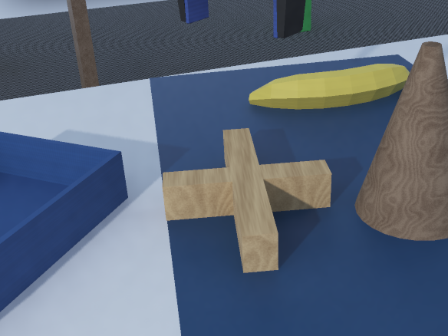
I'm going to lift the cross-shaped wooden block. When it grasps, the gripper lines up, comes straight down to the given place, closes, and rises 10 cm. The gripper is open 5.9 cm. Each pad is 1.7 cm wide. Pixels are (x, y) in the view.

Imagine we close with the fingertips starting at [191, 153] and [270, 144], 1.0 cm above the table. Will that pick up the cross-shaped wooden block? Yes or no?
Yes
